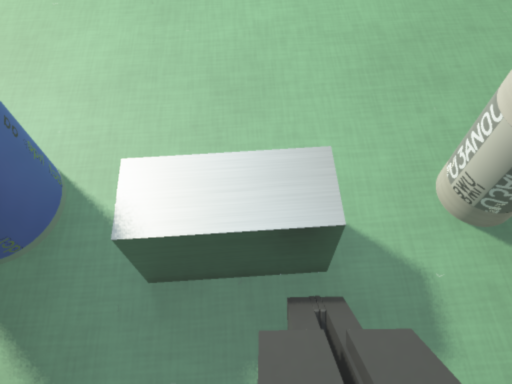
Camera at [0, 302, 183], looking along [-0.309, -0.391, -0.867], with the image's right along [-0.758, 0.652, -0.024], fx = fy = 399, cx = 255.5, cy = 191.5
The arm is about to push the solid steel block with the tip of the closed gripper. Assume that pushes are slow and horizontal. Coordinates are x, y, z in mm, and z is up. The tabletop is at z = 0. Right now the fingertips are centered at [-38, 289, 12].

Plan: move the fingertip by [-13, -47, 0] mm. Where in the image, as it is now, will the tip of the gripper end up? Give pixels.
[263, 226]

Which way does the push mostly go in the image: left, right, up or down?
up

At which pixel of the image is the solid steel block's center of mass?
[232, 220]

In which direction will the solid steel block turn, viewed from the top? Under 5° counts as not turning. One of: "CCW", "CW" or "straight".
CCW

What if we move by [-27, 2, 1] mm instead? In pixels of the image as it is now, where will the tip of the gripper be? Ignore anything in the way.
[361, 283]

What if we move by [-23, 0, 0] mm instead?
[353, 286]

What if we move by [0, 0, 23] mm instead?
[321, 310]

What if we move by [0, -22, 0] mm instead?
[278, 283]
